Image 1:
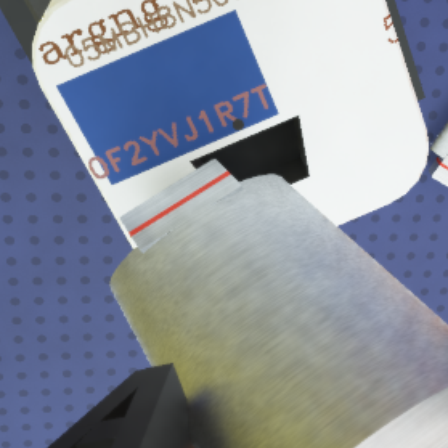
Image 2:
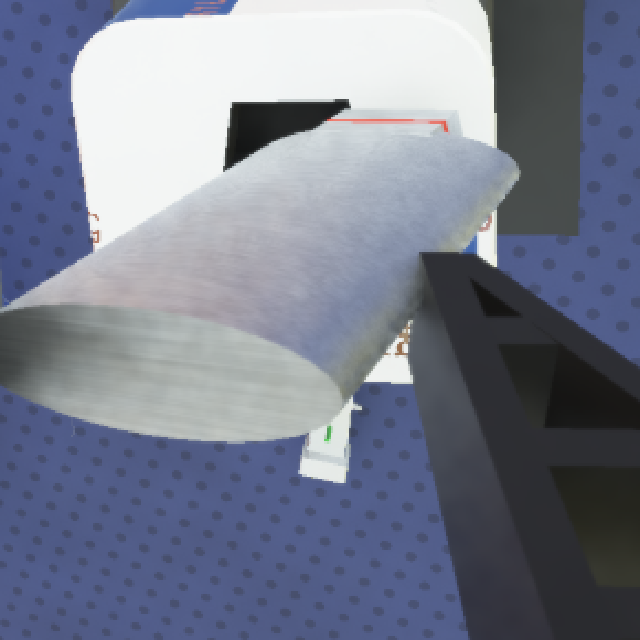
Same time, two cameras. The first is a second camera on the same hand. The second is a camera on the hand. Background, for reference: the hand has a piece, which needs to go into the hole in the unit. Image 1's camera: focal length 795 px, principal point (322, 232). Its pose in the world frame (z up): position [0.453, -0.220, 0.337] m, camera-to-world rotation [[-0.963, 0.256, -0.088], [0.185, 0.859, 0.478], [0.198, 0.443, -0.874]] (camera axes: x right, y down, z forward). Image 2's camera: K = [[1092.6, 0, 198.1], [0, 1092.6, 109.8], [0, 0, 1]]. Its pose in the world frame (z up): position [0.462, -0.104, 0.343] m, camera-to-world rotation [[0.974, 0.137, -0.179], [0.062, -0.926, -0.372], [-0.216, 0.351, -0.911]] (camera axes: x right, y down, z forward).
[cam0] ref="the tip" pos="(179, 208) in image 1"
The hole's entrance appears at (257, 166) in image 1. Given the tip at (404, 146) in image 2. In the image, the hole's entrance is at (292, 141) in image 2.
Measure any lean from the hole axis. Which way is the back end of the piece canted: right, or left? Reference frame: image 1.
It's canted right.
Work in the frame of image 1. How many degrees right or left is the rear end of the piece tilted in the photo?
16° right.
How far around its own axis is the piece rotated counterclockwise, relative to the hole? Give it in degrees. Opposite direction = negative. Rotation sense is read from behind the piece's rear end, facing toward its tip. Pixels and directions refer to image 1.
3
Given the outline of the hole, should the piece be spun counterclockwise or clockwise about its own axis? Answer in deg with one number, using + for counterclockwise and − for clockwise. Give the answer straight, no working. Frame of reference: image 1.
-3
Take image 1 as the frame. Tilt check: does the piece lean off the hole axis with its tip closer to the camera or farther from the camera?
closer
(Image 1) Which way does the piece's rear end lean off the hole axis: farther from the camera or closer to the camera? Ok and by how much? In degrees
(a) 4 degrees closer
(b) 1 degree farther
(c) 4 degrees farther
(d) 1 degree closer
c
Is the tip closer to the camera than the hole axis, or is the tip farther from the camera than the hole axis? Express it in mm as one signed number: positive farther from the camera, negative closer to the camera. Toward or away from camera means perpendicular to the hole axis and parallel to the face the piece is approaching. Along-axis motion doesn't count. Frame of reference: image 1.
3.7
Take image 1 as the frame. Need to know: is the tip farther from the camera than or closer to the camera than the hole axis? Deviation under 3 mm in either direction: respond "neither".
farther
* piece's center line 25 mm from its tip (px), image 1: (232, 274)
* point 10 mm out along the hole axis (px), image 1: (264, 188)
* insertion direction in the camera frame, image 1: [-0.20, -0.44, 0.87]
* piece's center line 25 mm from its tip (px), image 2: (338, 202)
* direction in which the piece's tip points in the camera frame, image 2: [0.46, -0.22, 0.86]
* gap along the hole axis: 3.2 mm
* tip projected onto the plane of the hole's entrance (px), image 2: (405, 137)
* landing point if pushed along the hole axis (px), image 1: (179, 201)
